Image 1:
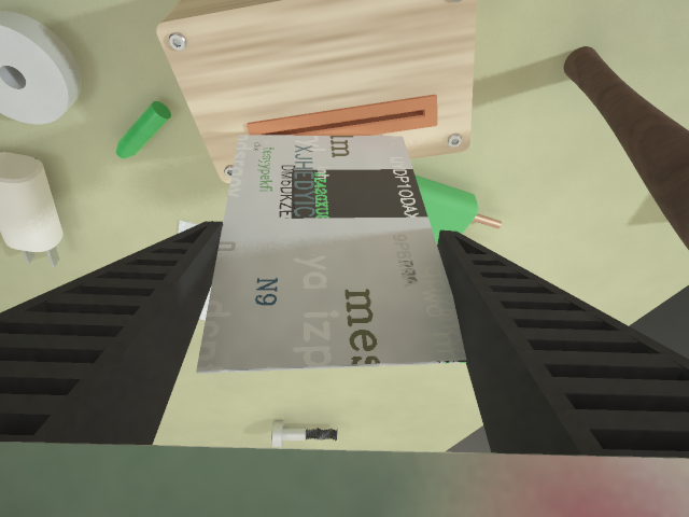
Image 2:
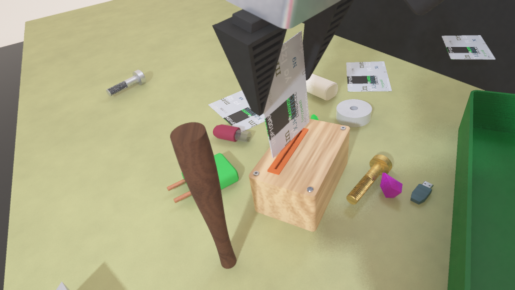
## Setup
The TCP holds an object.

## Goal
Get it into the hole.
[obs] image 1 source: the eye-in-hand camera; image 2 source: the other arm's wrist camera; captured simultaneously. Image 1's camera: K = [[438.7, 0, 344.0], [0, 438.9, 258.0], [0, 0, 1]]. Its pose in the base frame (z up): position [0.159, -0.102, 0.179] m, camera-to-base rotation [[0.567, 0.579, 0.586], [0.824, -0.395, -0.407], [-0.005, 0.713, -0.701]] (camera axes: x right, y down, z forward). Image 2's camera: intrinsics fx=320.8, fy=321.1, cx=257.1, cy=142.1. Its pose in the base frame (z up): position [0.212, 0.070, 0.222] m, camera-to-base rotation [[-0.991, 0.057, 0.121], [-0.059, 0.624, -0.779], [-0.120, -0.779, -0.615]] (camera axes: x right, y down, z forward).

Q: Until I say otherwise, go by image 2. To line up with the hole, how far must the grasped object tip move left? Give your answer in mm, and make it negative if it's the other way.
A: +3

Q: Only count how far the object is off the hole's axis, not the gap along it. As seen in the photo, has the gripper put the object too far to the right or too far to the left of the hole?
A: It has put it too far to the right.

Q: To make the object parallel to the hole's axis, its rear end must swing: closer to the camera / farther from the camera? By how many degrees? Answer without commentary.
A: farther, 3.3°

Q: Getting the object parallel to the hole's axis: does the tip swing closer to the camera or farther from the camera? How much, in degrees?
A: closer, 3.3°

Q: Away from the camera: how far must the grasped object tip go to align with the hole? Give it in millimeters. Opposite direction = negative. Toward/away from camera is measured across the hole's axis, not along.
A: -6

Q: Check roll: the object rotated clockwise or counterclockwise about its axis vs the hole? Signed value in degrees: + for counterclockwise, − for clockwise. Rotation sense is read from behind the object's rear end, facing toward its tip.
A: -12.0

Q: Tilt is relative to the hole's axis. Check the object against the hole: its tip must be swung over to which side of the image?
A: Left
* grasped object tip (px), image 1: (322, 136)
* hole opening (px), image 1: (341, 125)
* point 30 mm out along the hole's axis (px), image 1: (340, 177)
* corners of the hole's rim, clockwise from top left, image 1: (264, 134), (421, 111), (421, 115), (265, 138)
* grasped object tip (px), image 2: (291, 139)
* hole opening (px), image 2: (289, 148)
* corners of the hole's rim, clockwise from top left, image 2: (300, 130), (302, 131), (276, 168), (274, 167)
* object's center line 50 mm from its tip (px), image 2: (285, 90)
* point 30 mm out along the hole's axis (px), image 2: (287, 119)
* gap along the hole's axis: 5 mm
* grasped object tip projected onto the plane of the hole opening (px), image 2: (292, 143)
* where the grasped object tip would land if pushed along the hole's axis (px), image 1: (322, 128)
